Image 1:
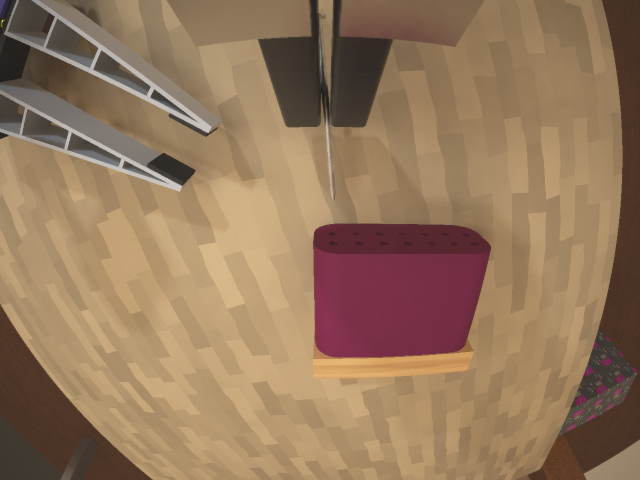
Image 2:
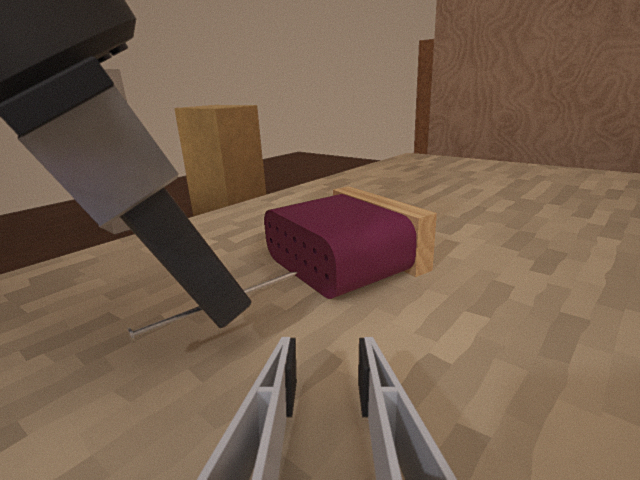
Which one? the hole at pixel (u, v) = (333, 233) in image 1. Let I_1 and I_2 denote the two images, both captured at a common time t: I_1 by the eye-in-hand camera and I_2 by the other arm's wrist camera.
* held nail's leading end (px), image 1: [333, 202]
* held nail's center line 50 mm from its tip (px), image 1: [323, 77]
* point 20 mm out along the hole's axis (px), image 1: [333, 190]
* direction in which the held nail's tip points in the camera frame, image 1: [0.08, 0.90, 0.42]
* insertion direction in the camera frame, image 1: [0.00, 0.90, 0.43]
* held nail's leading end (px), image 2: [296, 272]
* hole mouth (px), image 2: [326, 276]
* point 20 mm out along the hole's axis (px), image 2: [292, 288]
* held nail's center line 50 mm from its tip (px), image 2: [196, 310]
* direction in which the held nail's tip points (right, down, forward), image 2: [0.78, -0.27, 0.57]
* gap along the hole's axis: 17 mm
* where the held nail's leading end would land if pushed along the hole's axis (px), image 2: [326, 263]
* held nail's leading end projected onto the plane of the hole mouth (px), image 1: [333, 240]

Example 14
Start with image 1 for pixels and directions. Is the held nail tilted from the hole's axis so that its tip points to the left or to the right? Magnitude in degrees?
right, 4.6 deg

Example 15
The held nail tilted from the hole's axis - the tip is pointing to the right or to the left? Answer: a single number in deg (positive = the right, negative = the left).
4.6

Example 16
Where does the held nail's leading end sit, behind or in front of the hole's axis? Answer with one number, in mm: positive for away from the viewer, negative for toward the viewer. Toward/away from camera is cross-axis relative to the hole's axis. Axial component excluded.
-8

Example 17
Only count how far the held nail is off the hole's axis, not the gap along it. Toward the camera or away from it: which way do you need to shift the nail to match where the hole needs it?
Away

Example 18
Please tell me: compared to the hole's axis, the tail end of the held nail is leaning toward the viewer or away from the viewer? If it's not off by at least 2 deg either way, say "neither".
neither

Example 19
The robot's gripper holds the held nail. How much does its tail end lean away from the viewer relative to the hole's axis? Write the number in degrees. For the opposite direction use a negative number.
0.0
